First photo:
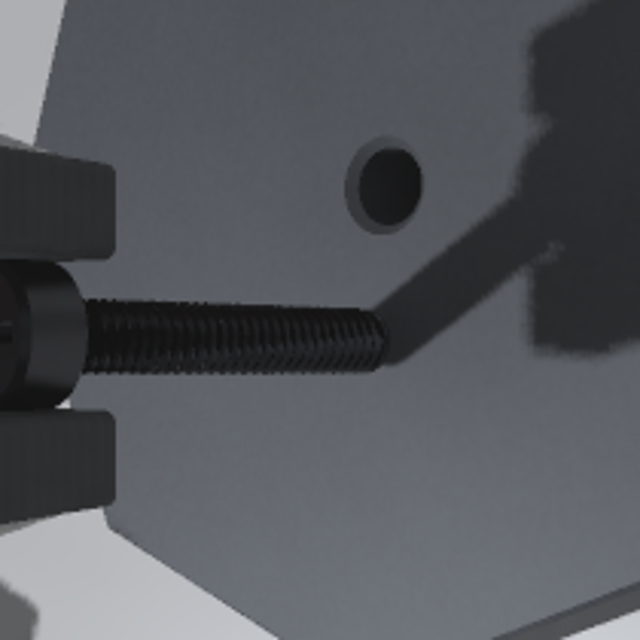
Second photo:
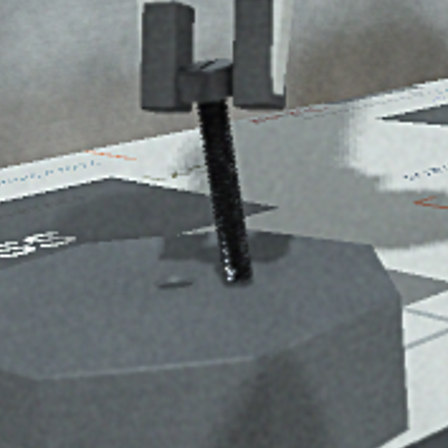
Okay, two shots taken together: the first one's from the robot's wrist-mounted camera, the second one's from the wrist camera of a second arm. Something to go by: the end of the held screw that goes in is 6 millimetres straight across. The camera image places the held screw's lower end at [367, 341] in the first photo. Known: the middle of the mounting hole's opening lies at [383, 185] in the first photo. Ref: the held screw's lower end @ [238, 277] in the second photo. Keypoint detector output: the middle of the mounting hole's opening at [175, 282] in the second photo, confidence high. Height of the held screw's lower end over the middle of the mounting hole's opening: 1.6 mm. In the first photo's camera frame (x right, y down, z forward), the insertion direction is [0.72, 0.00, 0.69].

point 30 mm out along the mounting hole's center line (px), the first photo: [146, 159]
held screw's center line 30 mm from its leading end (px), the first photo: [100, 336]
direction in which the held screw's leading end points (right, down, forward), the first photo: [0.79, 0.01, 0.61]
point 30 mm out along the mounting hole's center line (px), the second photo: [158, 129]
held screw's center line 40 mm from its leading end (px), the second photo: [206, 70]
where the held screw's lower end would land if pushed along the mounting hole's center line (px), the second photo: [239, 285]
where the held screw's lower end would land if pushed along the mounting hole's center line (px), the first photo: [378, 341]
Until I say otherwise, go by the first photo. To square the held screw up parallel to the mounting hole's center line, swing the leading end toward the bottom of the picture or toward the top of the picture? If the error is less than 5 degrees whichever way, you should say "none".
none
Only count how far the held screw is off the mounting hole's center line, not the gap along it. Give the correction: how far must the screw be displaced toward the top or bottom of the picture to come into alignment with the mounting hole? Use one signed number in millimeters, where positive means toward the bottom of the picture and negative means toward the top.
-14.0 mm
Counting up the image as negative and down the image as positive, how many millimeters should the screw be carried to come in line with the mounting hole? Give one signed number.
-14.0 mm
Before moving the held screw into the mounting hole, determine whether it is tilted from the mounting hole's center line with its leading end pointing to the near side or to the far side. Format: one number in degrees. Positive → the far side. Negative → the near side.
-5.9
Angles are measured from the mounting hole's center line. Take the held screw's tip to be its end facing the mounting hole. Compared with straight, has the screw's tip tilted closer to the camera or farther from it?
Closer to the camera.
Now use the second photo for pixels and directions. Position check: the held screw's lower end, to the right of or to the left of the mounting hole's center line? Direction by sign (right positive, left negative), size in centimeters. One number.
1.23
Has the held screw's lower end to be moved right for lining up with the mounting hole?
no
